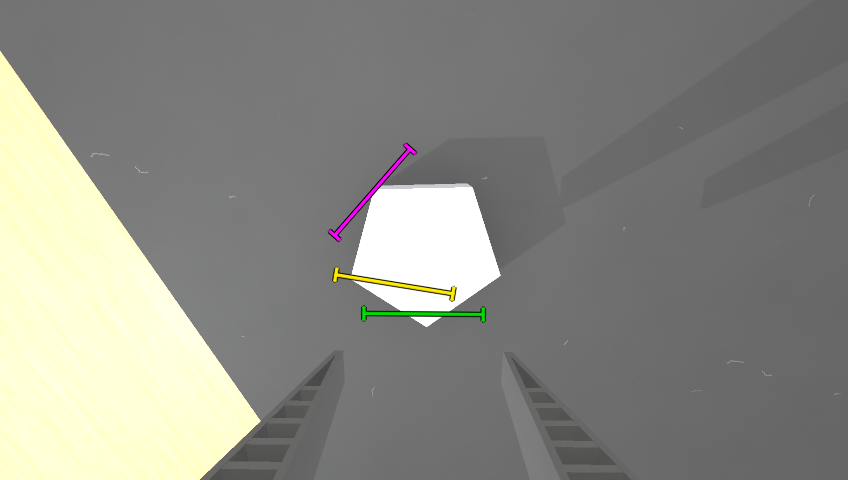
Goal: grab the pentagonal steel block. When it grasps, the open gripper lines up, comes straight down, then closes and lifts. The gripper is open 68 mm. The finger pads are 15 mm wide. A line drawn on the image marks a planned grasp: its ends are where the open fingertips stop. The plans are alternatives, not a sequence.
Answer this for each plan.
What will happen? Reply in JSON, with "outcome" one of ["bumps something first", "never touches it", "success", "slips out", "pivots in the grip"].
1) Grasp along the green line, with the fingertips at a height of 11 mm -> {"outcome": "slips out"}
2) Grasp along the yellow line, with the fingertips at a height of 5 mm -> {"outcome": "bumps something first"}
